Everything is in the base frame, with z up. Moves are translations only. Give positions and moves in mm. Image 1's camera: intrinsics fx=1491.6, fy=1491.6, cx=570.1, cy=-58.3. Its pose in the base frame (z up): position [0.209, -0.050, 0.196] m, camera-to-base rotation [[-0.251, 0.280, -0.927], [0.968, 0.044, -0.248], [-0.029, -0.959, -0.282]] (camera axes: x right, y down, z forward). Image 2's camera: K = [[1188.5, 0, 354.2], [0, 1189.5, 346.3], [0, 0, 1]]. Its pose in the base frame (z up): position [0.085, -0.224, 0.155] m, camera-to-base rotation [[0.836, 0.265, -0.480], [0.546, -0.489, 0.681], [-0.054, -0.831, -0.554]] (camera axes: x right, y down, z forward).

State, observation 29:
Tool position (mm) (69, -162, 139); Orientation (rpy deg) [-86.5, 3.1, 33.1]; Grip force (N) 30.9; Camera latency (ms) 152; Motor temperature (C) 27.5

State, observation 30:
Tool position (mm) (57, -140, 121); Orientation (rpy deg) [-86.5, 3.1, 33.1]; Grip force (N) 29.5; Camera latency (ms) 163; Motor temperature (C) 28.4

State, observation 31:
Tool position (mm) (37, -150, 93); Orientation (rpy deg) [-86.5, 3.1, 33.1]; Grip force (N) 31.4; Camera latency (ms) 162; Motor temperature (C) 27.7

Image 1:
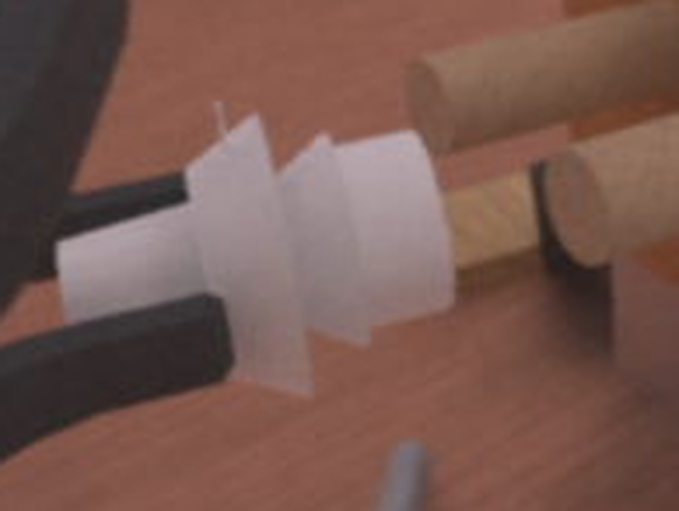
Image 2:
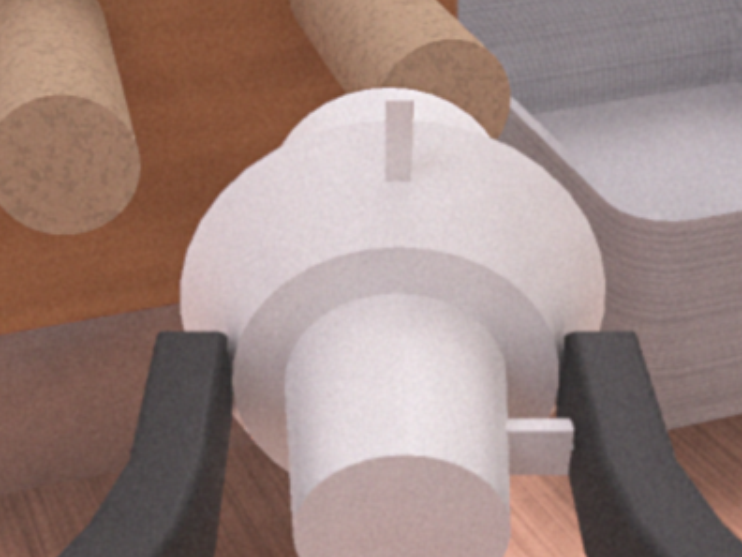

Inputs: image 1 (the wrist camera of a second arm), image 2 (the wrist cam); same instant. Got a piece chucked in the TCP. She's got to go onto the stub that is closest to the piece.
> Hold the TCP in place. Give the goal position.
(37, -150, 93)
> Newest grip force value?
31.4 N
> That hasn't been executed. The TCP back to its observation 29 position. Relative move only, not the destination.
(32, -12, 46)
